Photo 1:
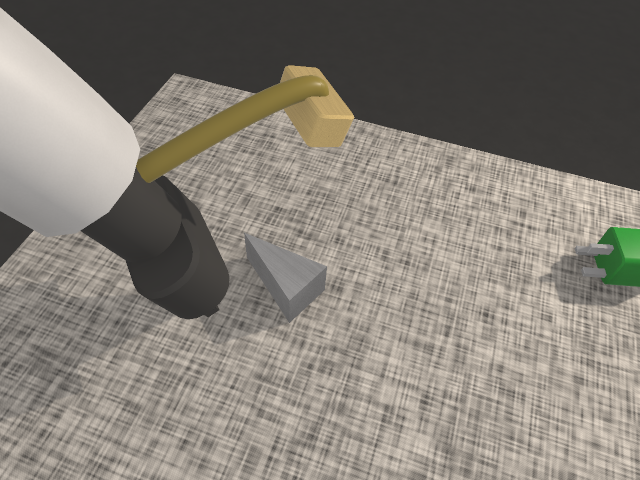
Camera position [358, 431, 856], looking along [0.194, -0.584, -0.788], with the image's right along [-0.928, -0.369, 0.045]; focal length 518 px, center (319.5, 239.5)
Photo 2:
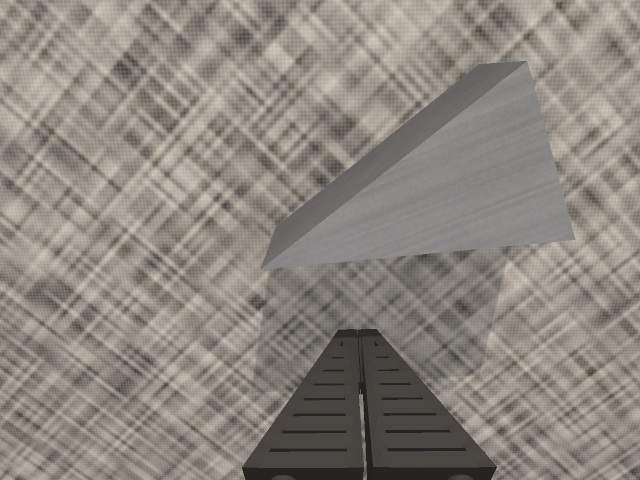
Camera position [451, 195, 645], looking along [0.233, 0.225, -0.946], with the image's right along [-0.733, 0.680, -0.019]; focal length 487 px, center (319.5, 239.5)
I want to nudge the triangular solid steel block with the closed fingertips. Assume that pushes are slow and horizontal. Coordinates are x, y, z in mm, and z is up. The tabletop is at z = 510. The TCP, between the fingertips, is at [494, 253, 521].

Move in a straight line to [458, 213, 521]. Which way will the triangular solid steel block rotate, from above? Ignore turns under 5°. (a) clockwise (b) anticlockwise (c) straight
a
